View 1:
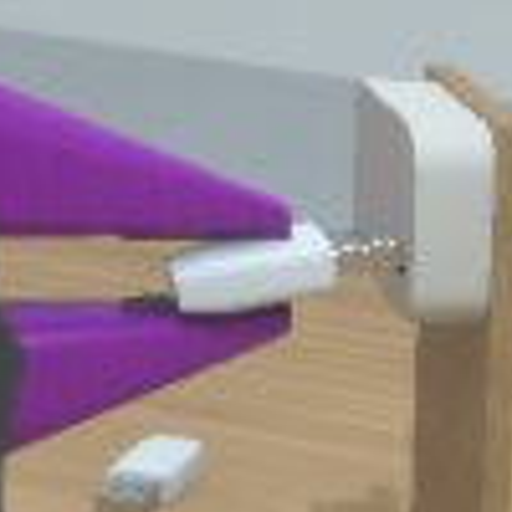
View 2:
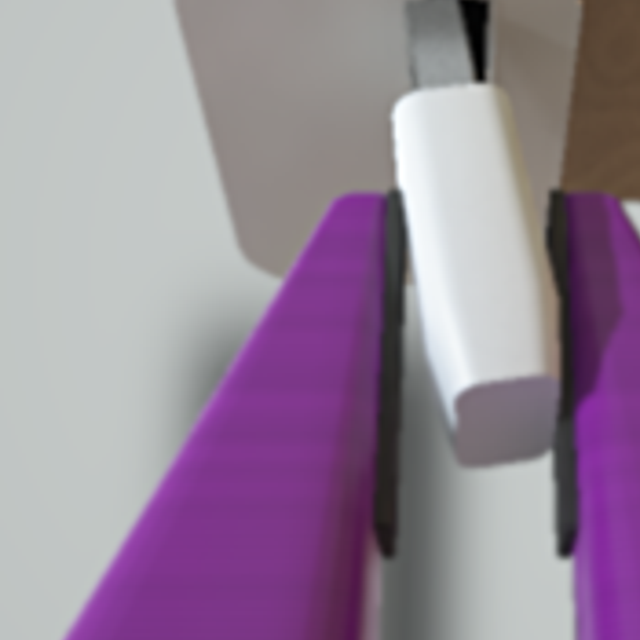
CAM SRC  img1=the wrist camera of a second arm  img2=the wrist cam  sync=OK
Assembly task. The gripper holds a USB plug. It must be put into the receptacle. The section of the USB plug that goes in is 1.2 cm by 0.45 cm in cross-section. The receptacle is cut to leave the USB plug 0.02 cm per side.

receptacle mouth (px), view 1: (397, 256)
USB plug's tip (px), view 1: (394, 243)
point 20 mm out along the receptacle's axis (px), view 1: (278, 258)
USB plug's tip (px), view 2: (432, 48)
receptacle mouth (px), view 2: (460, 49)
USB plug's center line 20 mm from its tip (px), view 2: (467, 229)
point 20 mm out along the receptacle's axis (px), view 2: (458, 235)
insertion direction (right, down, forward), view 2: [0.00, -0.83, 0.55]
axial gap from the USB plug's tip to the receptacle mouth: 0.7 mm
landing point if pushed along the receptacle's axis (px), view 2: (432, 43)
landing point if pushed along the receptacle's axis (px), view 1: (398, 243)
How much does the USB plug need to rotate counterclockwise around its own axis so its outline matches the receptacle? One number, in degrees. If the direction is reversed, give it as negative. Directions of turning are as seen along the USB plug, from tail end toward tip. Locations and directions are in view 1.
-1
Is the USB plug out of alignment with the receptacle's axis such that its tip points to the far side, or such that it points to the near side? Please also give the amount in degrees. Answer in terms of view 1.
0°
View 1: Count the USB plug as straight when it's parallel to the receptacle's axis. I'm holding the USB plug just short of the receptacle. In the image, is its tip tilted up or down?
Up
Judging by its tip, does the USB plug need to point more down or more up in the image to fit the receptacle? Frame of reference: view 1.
down
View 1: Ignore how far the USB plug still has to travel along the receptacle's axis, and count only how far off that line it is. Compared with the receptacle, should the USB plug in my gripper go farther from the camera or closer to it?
It should go farther from the camera.
